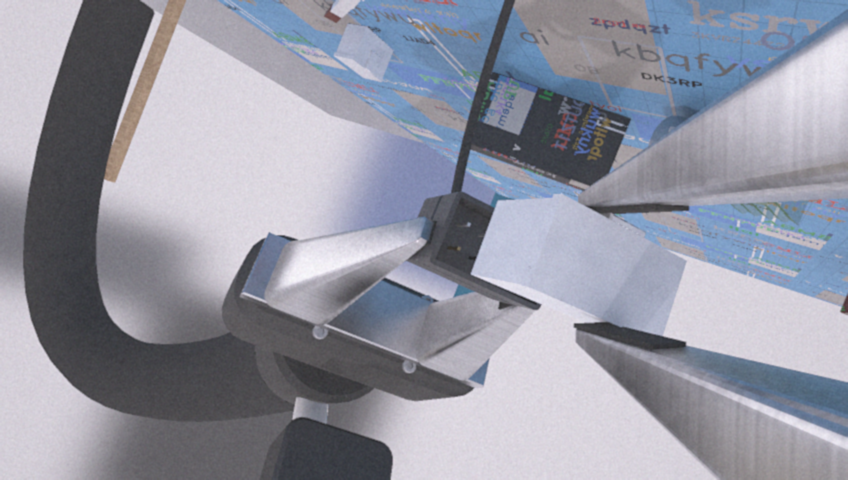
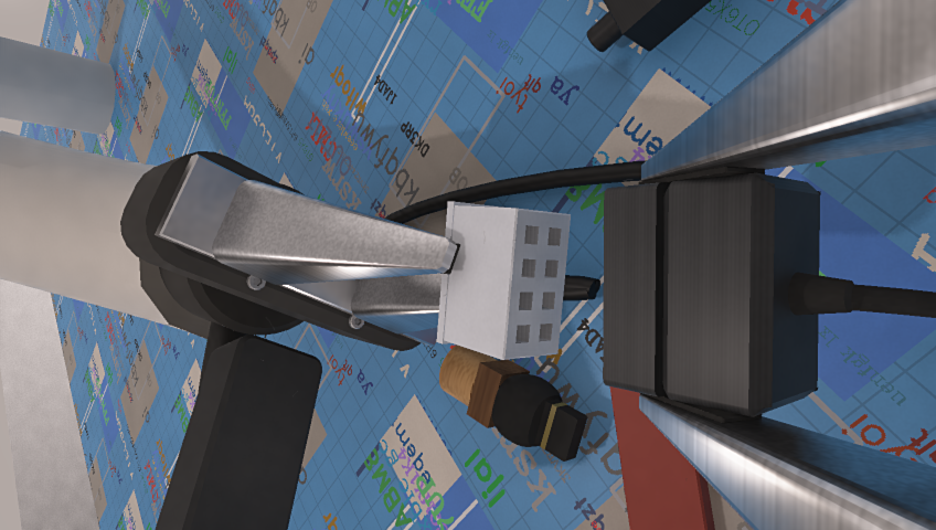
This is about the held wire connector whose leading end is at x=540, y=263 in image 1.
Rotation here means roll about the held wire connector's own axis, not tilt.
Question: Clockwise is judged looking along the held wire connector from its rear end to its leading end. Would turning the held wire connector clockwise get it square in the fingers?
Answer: No
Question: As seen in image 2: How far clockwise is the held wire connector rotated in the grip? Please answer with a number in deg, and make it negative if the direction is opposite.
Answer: -21
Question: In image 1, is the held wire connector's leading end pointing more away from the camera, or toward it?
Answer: Away
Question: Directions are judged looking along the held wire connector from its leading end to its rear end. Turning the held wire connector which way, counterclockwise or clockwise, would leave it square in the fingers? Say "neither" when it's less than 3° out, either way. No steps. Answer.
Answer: Clockwise
